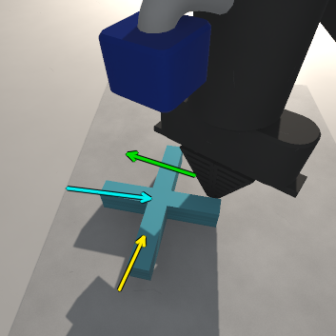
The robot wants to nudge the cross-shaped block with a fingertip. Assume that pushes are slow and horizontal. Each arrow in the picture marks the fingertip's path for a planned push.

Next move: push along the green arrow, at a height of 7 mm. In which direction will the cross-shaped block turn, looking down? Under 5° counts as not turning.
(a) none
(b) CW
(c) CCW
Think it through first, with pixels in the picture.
The push goes from [194, 175] to [128, 154].
In the picture, it goes mostly left.
The center of mass is at [160, 203].
The push's line passes above the center of mass.
Pushing left, above the center of mass, turns it counterclockwise.
Answer: c
